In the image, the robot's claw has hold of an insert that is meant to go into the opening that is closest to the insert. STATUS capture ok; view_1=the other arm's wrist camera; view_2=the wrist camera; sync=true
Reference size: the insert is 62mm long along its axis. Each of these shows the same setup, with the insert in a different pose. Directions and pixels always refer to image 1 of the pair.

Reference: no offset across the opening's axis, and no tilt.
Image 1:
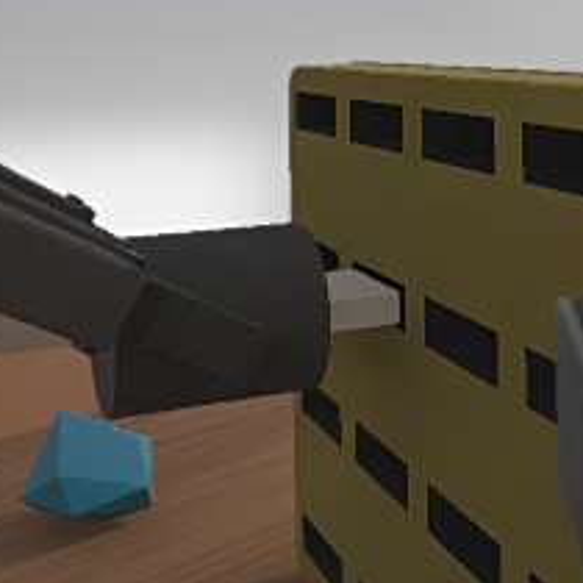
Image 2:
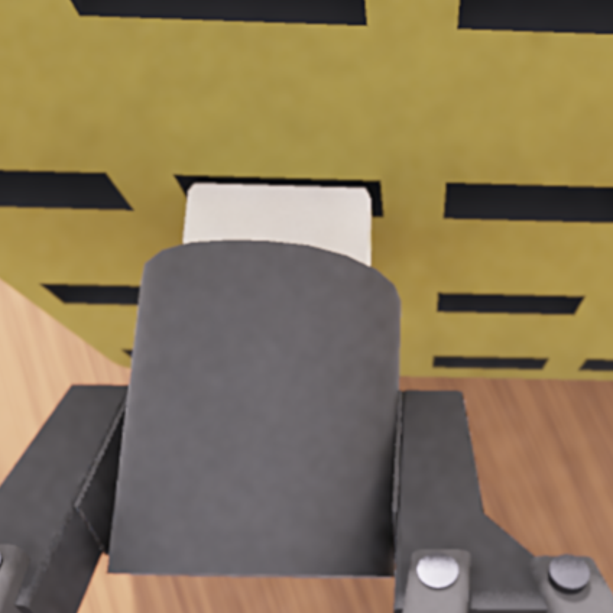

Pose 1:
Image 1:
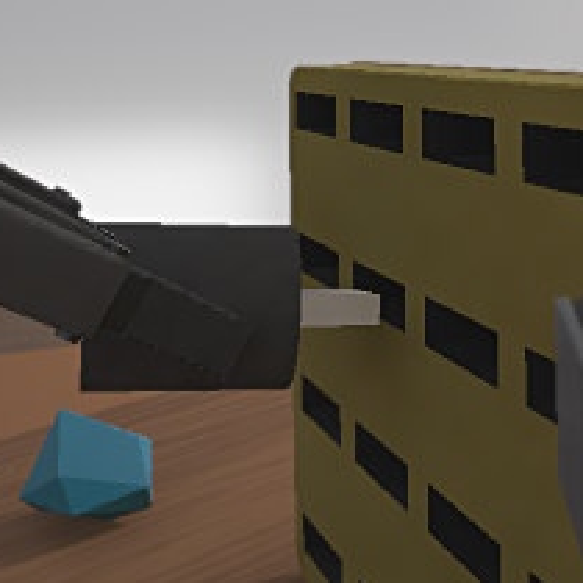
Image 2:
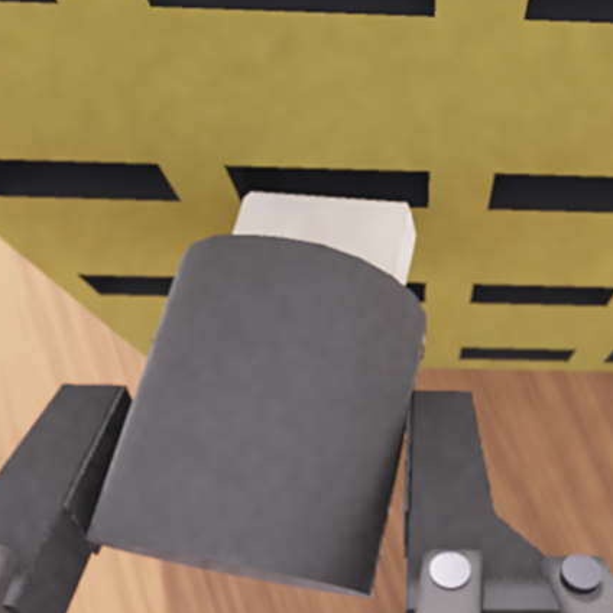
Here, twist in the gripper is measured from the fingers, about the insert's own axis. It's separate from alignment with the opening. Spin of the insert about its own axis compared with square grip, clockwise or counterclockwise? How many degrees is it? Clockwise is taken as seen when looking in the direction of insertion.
counterclockwise, 9.0°

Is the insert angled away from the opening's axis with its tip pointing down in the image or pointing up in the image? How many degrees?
down, 6.8°

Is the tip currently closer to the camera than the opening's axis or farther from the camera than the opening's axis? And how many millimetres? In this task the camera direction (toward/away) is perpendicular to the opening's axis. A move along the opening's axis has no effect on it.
farther, 0.7 mm

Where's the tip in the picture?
[367, 306]

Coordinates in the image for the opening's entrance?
[377, 294]

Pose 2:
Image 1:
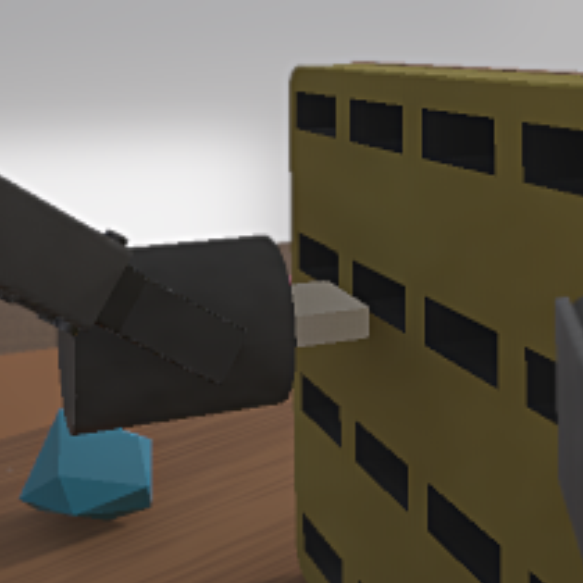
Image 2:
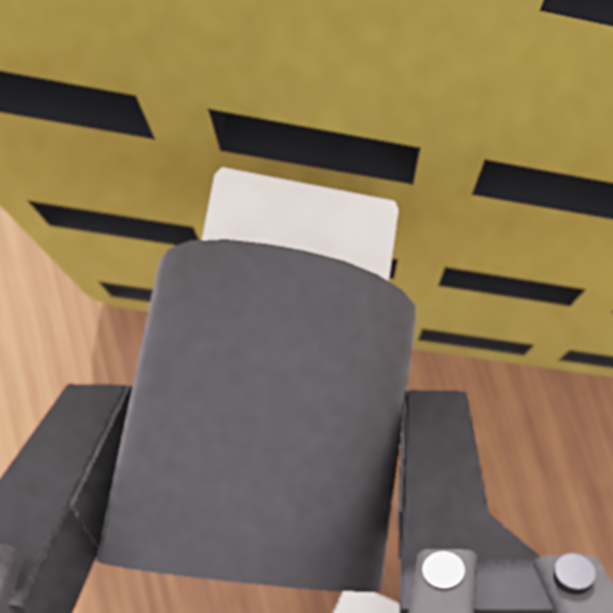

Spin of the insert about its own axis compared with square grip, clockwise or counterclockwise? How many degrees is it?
clockwise, 7.4°

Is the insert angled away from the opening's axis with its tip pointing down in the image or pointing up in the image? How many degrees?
0.0°

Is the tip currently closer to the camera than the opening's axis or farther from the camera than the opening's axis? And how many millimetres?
farther, 0.9 mm

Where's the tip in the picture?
[348, 307]

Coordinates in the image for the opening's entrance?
[377, 294]
